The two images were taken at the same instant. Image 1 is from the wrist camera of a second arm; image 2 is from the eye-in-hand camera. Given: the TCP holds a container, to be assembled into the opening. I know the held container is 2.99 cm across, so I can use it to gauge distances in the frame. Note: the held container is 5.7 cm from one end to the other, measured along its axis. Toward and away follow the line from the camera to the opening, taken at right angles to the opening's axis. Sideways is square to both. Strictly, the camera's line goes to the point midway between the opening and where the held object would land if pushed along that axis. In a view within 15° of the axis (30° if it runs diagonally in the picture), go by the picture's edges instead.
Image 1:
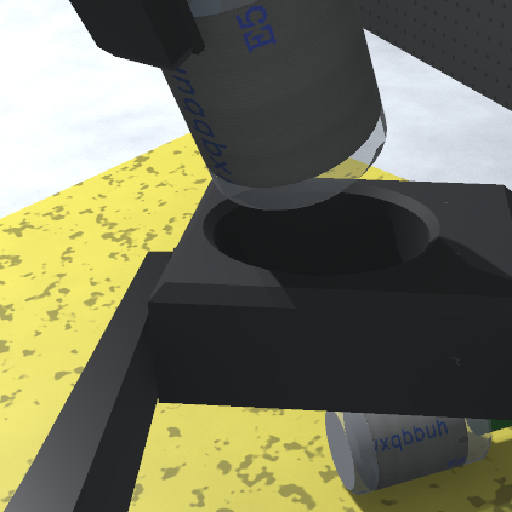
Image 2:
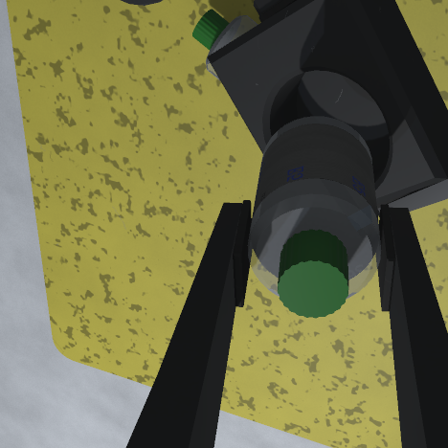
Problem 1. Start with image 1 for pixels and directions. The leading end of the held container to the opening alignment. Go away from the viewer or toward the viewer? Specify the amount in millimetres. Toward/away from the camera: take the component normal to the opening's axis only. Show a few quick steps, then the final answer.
Image 1: leading end at [300, 154], opening at [321, 222]
Image 2: leading end at [316, 165], opening at [325, 138]
Let g be the gap along the axis, d the offset away from image 1's camera, and s the offset to the right in image 1
s ≈ -3.6 mm
In image 1 it looks 11.2 mm out along the axis: 0.92 g + 0.39 d = 11.2
In image 2 it looks 6.3 mm out along the axis: 0.57 g + 0.81 d - 0.13 s = 6.3
Solving: g = 13.0 mm, d = -1.9 mm
Answer: away, 1.9 mm

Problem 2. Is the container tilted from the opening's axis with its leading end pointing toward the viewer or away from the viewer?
away

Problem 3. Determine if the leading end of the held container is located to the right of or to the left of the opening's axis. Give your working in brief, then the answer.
Leading end at [300, 154], opening at [321, 222]
Gap along the axis ≈ 13.1 mm
Pushed straight in, it lands at [301, 227]
Its miss has a component of 20.6 px to the left
Scale that way ≈ 5.77 px/mm
Offset = 20.6 / 5.77 = 3.6 mm
Answer: left
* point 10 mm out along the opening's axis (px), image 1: [322, 167]
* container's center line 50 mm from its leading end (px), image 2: [313, 271]
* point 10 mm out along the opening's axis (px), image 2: [309, 152]
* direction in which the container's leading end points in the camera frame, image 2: [0.03, -0.59, 0.80]
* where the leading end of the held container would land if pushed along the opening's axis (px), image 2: [337, 146]
